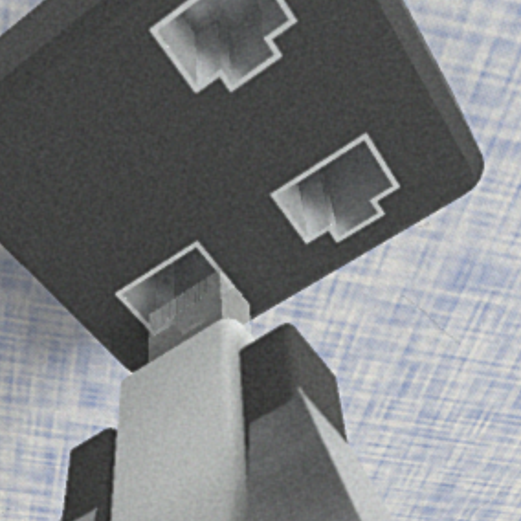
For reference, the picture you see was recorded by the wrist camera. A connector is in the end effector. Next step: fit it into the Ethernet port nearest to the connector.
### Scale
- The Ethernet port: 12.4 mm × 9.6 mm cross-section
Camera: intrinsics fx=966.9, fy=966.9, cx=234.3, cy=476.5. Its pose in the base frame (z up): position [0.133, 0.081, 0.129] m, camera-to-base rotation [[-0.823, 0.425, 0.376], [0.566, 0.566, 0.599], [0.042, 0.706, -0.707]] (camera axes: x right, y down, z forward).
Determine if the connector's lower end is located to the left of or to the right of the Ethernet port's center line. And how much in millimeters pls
right, 3.2 mm
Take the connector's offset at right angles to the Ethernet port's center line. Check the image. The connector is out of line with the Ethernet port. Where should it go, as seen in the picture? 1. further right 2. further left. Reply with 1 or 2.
2
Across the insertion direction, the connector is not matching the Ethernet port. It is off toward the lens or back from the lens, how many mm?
Back from the lens, 2.0 mm.
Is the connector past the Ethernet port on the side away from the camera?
Yes
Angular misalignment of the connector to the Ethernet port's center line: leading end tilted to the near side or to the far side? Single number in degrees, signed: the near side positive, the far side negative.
0
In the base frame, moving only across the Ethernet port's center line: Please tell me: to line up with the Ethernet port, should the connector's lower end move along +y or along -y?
-y
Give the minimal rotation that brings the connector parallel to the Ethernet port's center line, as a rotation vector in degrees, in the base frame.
[0, 0, 0]
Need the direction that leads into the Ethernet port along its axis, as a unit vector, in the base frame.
[0.00, 0.00, -1.00]
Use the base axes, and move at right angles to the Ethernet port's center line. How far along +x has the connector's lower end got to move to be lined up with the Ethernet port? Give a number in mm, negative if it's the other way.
1.4
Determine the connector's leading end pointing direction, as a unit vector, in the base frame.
[0.00, 0.00, -1.00]
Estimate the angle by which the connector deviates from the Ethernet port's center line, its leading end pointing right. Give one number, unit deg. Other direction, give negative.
0
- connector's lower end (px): (199, 307)
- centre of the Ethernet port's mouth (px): (175, 290)
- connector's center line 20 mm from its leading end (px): (201, 405)
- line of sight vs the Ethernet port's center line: 34°
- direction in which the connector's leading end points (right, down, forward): [-0.04, -0.71, 0.71]
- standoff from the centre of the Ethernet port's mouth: 1.2 mm
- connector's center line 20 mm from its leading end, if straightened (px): (201, 405)
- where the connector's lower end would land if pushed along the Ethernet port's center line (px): (199, 302)
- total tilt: 0°
